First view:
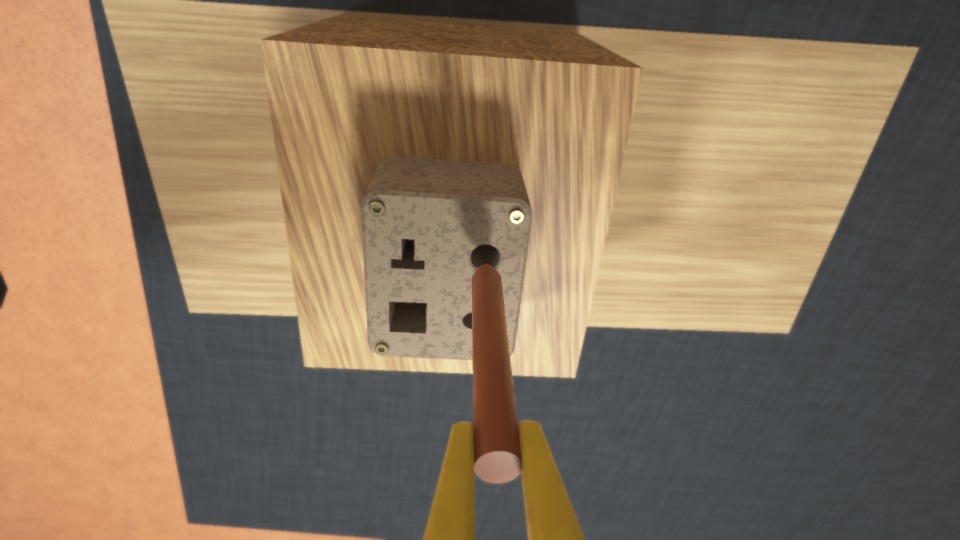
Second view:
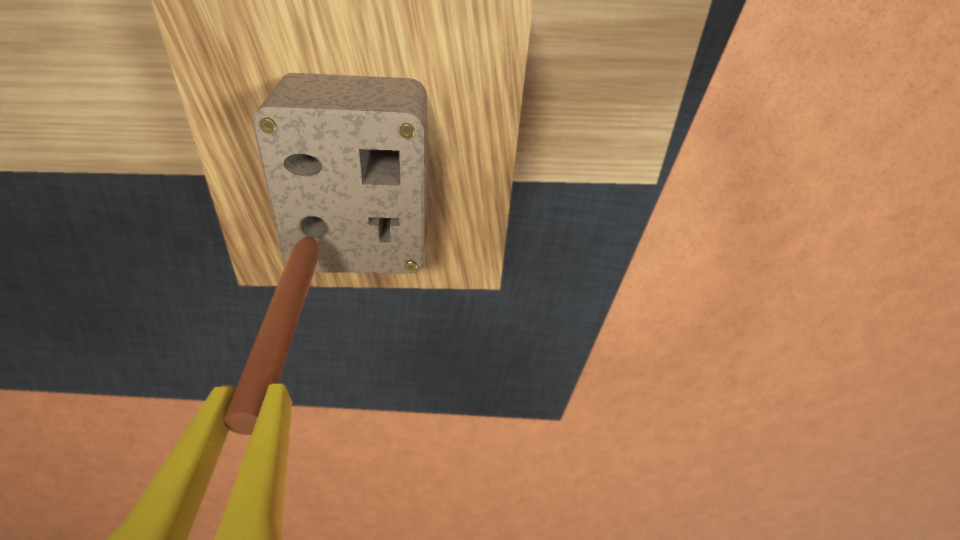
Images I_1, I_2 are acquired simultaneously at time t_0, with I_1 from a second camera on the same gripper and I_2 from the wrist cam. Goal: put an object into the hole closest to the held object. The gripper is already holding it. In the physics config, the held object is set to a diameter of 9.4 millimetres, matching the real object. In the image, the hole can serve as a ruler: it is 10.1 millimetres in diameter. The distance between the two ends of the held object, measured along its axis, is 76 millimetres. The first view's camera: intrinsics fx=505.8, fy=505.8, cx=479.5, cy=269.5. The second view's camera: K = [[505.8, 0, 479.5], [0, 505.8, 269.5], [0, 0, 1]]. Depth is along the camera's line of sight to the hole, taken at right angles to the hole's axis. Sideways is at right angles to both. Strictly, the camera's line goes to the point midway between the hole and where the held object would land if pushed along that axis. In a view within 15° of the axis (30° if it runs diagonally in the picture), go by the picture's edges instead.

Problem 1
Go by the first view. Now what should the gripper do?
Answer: It's lined up and straight, so push it straight in.
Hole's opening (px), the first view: (485,258)
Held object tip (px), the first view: (485,271)
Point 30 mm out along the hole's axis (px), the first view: (488,309)
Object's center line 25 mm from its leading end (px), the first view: (488,315)
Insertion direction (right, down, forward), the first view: [-0.02, -0.51, 0.86]
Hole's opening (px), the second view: (313,228)
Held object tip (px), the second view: (309,242)
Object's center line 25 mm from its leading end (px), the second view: (292,287)
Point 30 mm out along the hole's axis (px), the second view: (295,280)
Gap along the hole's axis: 9 mm
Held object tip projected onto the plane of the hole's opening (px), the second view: (314,228)
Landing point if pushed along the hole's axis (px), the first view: (485,258)
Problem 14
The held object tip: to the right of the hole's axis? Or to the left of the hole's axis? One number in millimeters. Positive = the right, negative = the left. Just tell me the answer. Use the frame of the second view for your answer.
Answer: 0
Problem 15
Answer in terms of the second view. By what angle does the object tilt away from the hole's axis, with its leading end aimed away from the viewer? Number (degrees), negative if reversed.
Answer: 0
